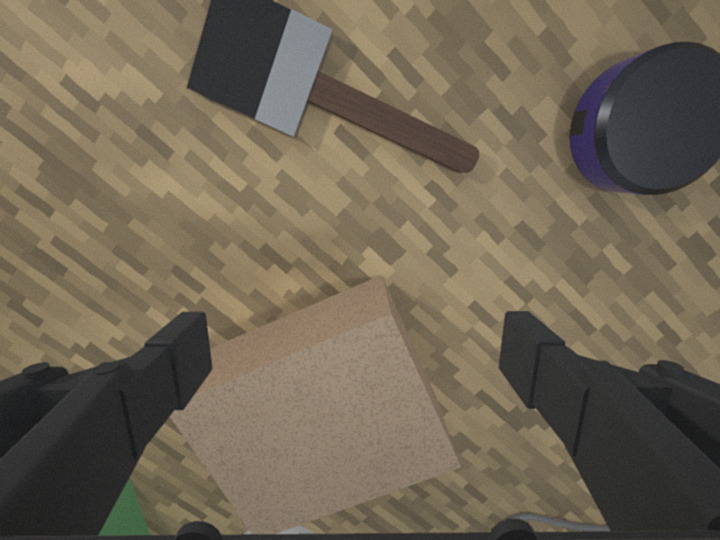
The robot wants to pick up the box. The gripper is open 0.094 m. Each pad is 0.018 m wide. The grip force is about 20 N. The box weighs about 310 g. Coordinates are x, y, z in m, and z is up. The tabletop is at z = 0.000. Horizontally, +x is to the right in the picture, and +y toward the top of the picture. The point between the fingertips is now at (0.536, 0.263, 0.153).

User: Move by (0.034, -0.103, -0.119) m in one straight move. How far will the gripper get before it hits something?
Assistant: About 0.109 m

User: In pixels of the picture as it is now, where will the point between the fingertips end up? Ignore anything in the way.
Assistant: (403, 393)

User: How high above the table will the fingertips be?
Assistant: 0.034 m
